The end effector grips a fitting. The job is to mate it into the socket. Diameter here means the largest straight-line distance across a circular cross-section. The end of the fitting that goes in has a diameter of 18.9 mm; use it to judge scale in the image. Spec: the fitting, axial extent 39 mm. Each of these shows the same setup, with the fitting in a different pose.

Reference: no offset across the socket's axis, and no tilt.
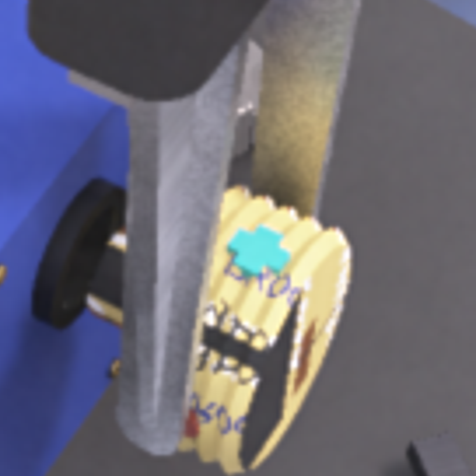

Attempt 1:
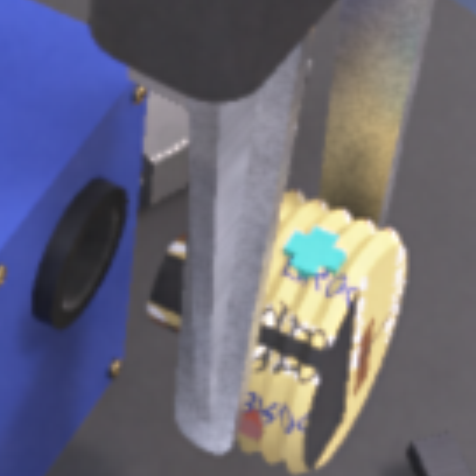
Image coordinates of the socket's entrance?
(90, 258)
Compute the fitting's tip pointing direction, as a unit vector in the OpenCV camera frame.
[-0.86, -0.32, 0.39]
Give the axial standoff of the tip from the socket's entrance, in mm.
12.2

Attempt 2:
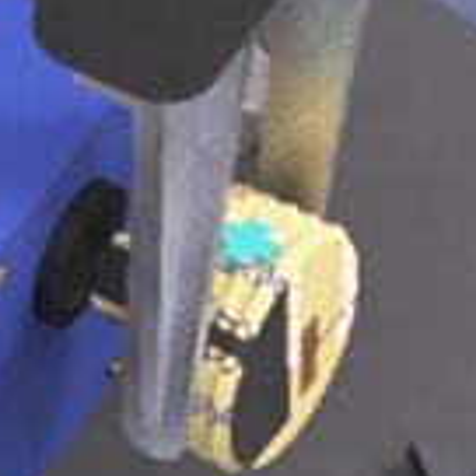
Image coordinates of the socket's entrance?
(90, 258)
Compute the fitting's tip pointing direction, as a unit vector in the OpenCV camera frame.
[-0.81, -0.32, 0.50]
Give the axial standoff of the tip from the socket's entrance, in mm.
5.2

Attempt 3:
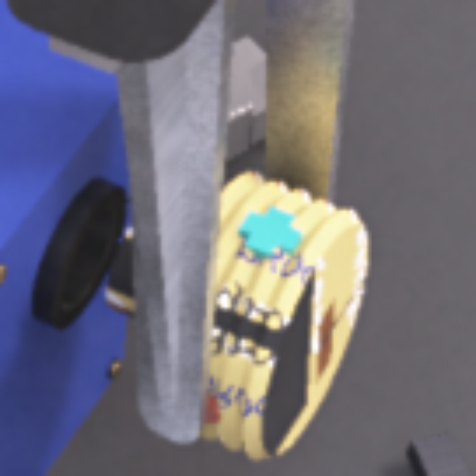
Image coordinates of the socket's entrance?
(90, 258)
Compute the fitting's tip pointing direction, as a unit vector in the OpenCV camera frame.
[-0.86, -0.30, 0.41]
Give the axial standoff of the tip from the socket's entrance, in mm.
6.7

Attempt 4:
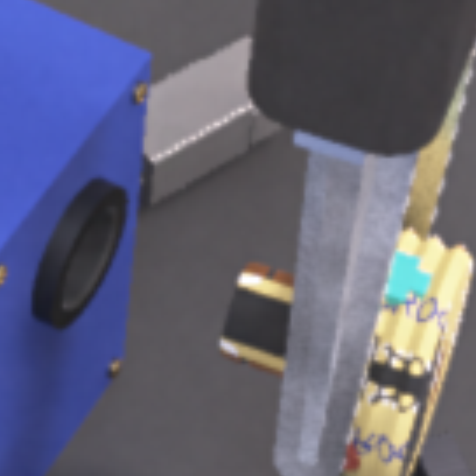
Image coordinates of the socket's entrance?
(90, 258)
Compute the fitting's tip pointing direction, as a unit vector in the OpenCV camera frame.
[-0.93, -0.28, 0.26]
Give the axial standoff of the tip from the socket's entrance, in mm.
27.9

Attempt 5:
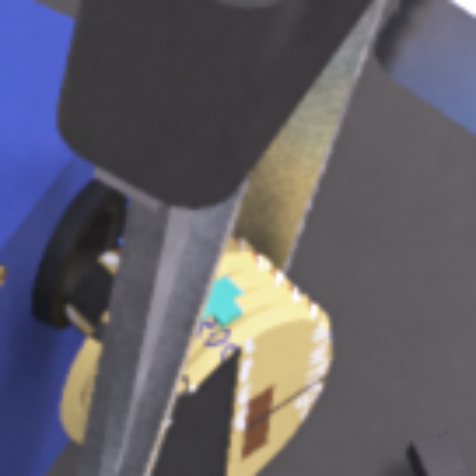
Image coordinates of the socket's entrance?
(90, 258)
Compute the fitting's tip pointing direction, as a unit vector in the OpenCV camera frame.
[-0.62, -0.52, 0.59]
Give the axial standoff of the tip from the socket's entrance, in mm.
3.3

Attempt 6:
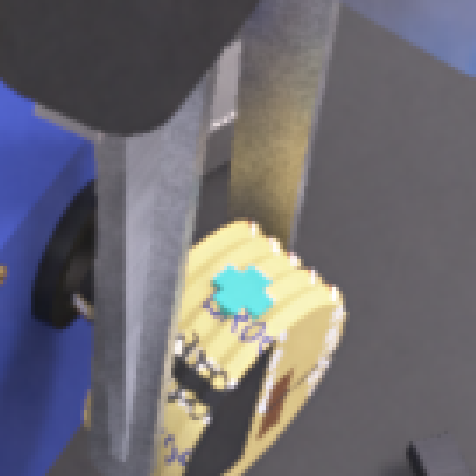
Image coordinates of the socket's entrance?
(90, 258)
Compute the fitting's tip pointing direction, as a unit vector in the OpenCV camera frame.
[-0.71, -0.54, 0.45]
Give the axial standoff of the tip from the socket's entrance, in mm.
4.9
